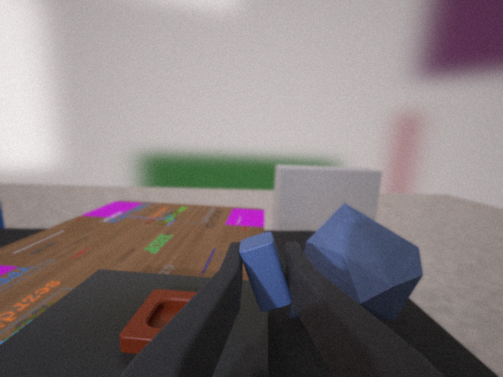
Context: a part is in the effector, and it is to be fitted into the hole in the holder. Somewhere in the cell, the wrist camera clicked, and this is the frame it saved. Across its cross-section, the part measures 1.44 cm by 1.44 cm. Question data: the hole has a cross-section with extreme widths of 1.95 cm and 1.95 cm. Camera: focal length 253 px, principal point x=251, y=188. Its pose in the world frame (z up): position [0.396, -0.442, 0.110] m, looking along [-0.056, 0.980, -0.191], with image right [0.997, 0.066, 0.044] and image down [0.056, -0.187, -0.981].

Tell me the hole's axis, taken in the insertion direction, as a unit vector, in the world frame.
[0.00, 0.00, -1.00]

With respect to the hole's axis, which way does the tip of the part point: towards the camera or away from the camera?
towards

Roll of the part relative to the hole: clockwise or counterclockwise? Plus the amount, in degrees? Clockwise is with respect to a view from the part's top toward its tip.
counterclockwise, 4°

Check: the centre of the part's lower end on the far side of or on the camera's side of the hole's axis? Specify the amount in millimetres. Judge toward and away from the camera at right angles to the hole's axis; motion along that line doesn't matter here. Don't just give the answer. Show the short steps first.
Tip at x=275, y=298, hole at x=173, y=312
Gap along the axis ≈ 15.0 mm
Pushed straight in, it lands at x=273, y=329
Its miss has a component of 20.2 px towards the camera
Scale that way ≈ 1.55 px/mm
Offset = 20.2 / 1.55 = 13.0 mm
Answer: camera's side, 13.0 mm

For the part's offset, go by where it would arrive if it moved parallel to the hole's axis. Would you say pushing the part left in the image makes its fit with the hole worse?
No

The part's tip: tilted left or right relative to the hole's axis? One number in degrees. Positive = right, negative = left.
20

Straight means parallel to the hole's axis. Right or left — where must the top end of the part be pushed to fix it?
It must be pushed to the right.

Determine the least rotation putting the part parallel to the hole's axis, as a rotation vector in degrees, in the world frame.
[1, 21, 0]

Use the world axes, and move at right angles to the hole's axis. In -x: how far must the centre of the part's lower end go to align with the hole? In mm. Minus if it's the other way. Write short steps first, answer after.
Move right ≈ -45.2 mm, along [0.99, 0.16, 0.00]
Move away from the camera ≈ 13.0 mm, along [-0.16, 0.99, 0.00]
x: -45.2 × 0.99 + 13.0 × -0.16 = -46.8 mm
Answer: 46.8

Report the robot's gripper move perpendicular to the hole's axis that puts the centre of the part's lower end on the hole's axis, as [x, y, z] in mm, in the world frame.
[-46.7, 5.5, 0.0]
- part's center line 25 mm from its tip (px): x=257, y=245
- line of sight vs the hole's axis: 54°
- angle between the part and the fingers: 90°
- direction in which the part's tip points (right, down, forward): [0.31, 0.94, 0.15]
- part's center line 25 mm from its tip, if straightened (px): x=279, y=243
